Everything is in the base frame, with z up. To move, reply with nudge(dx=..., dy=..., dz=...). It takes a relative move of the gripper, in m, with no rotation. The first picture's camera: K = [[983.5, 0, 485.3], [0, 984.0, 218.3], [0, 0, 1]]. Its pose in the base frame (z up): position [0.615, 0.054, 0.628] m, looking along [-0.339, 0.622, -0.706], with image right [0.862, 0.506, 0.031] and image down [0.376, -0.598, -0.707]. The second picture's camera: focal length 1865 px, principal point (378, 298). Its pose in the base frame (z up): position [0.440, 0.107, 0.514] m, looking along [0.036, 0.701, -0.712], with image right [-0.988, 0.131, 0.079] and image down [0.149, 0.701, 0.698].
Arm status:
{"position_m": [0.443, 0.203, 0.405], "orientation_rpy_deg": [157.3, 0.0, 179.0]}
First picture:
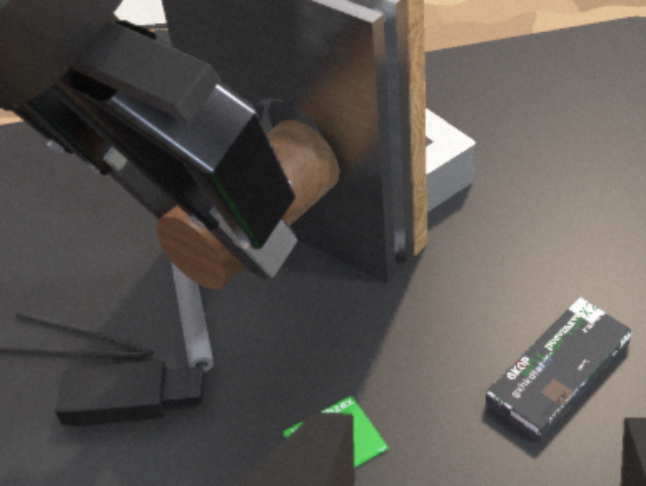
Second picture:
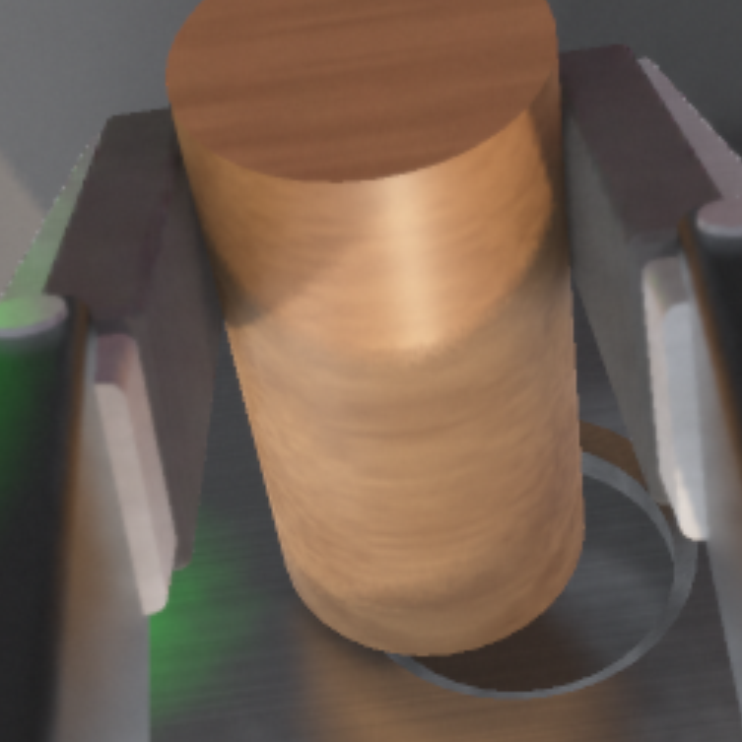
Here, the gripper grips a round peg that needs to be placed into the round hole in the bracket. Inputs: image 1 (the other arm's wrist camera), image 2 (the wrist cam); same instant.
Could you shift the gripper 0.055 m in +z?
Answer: nudge(dx=0.000, dy=0.000, dz=0.055)
